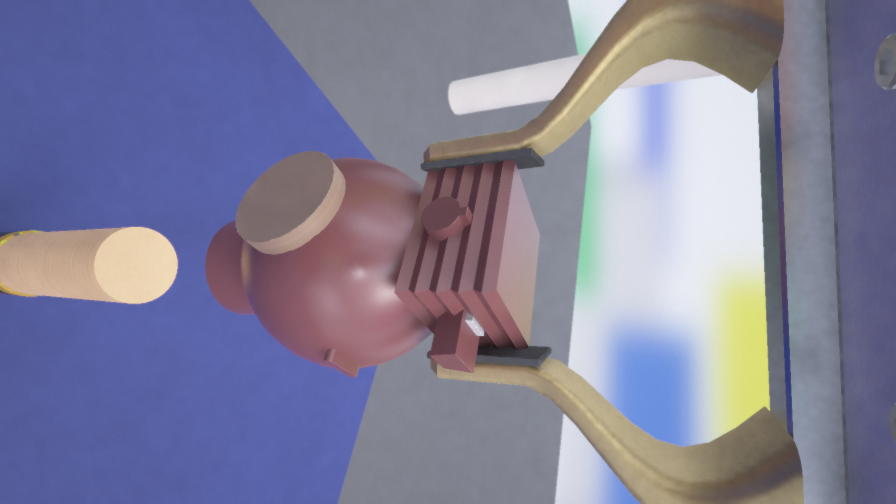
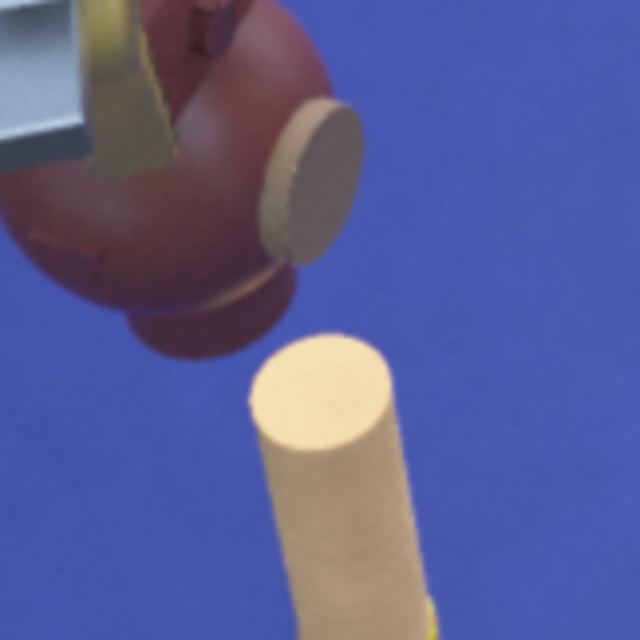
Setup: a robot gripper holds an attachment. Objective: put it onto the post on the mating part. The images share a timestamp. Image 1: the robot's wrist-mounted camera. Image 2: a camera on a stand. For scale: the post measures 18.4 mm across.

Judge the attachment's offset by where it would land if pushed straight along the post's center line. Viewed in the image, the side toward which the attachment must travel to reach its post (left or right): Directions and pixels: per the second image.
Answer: Right
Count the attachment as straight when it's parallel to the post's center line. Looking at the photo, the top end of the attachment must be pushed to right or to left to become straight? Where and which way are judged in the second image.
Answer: right
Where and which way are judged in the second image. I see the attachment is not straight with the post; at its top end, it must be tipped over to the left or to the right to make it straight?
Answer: It must be tipped to the right.
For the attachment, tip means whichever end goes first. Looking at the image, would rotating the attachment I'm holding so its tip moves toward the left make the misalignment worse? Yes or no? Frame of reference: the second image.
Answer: No
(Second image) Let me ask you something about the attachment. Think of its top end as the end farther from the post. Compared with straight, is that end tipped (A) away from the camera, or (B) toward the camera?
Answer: B
